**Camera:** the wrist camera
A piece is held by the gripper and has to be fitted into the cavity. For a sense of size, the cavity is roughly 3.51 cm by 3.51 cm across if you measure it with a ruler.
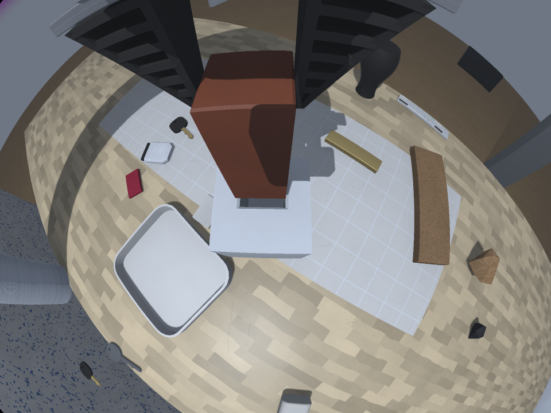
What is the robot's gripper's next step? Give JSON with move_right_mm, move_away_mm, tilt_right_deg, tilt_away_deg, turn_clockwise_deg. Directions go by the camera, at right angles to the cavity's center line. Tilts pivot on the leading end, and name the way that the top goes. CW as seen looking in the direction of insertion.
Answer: {"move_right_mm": 0.3, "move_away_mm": 0.3, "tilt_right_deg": 0, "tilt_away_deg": 0, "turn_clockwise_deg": 0}

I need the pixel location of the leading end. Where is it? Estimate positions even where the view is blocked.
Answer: (261, 175)

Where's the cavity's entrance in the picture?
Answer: (263, 184)

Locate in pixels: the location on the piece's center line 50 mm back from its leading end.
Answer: (254, 133)

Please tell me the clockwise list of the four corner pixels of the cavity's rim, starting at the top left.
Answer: (242, 164), (285, 165), (285, 206), (239, 206)

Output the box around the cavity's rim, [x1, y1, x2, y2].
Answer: [239, 164, 285, 206]

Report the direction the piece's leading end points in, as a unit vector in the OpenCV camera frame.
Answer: [0.00, 0.29, 0.96]

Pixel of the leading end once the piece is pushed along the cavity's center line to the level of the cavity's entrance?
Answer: (262, 185)

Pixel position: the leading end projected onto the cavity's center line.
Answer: (261, 175)

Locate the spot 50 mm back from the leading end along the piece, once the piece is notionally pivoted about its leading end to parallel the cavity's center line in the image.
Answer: (255, 133)
